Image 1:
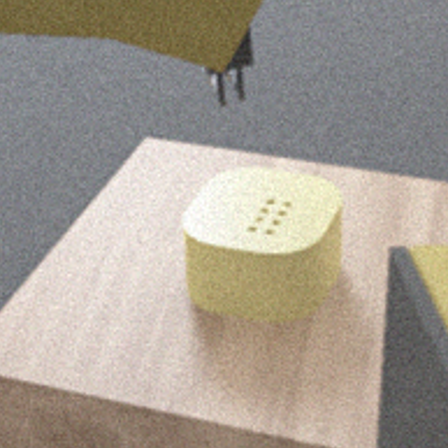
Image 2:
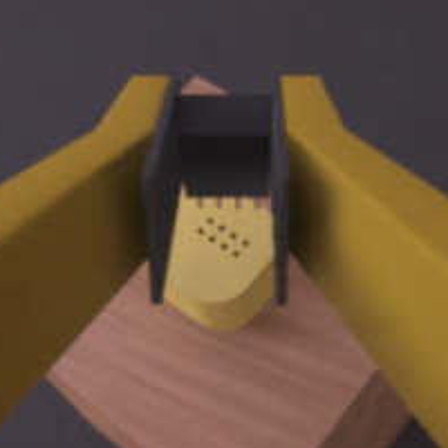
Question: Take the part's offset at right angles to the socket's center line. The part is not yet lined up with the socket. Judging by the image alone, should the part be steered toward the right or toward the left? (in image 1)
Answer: Toward the right
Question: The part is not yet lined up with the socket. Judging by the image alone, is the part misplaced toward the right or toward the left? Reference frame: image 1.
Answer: Toward the left
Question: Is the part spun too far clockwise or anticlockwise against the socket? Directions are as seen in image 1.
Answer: anticlockwise
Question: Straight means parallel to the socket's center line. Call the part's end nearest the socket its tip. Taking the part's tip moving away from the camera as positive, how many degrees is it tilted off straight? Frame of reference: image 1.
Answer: 8°
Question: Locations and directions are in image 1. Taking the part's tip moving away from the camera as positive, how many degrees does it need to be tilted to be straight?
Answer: -8°
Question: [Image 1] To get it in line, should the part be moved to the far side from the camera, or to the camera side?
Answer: To the far side from the camera, 8.5 mm.
